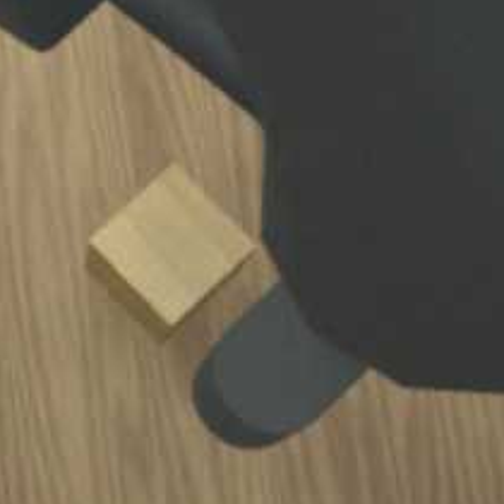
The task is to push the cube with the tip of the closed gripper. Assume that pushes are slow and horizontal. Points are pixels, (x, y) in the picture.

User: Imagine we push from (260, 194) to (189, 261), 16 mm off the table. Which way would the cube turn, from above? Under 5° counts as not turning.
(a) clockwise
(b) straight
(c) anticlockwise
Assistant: a
